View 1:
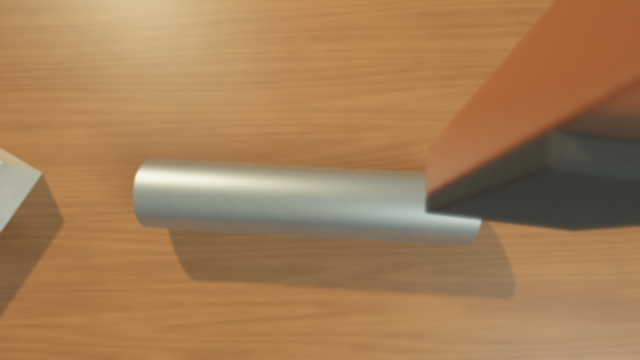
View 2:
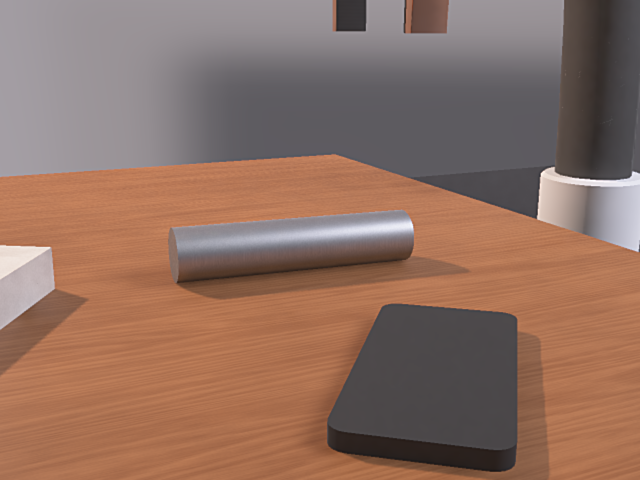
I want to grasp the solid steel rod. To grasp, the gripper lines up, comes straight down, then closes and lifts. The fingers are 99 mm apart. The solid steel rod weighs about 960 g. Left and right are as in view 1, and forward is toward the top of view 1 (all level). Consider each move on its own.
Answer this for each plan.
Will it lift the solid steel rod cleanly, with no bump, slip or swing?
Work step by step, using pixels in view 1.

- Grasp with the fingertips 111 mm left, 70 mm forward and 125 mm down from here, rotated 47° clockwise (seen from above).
Open fingertips: (21, 263) and (205, 137)
Their height above the table: 19 mm
Way in: clear.
The fingers overlap it by 14 mm from their tips.
They only catch its edge, so the first finger pushes it aside.
Answer: No

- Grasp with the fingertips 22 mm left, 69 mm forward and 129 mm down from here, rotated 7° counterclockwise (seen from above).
Open fingertips: (307, 310) and (309, 102)
Their height above the table: 15 mm
Way in: clear.
The fingers overlap it by 18 mm from their tips.
Width at the pads: 33 mm
Once gripped, the pads press on it head-on.
Weight: about 960 g
Center of mass: (307, 201), 1 mm horizontally from the middle of where it's gripped
The pads can hold that.
Answer: Yes

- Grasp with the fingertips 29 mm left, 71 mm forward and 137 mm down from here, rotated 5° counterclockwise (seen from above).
Open fingertips: (289, 304) and (297, 106)
Their height above the table: 6 mm
Way in: clear.
The fingers overlap it by 26 mm from their tips.
Width at the pads: 32 mm
Once gripped, the pads press on it head-on.
Weight: about 960 g
Center of mass: (307, 201), 8 mm horizontally from the middle of where it's gripped
The pads can hold that.
Answer: Yes

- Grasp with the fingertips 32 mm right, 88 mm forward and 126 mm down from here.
Open fingertips: (414, 266) and (428, 64)
Their height above the table: 18 mm
Way in: clear.
The fingers overlap it by 15 mm from their tips.
Width at the pads: 33 mm
Once gripped, the pads press on it about 10° from head-on.
Weight: about 960 g
Center of mass: (307, 201), 52 mm horizontally from the middle of where it's gripped
That's more twist than the pads can resist.
Answer: No

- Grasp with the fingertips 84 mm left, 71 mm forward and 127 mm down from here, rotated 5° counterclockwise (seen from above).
Open fingertips: (164, 306) and (186, 97)
Their height above the table: 17 mm
Way in: clear.
The fingers overlap it by 16 mm from their tips.
Width at the pads: 32 mm
Once gripped, the pads press on it about 5° from head-on.
Weight: about 960 g
Center of mass: (307, 201), 62 mm horizontally from the middle of where it's gripped
That's more twist than the pads can resist.
Answer: No

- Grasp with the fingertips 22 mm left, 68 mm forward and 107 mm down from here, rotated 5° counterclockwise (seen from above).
Open fingertips: (300, 322) and (309, 84)
Their height above the table: 37 mm
Way in: clear.
Between the pads: nothing. They close 4 mm short of it.
Answer: No

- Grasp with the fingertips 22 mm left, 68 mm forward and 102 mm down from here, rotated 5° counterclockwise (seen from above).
Open fingertips: (299, 323) and (308, 79)
Their height above the table: 41 mm
Way in: clear.
Between the pads: nothing. They close 9 mm short of it.
Answer: No
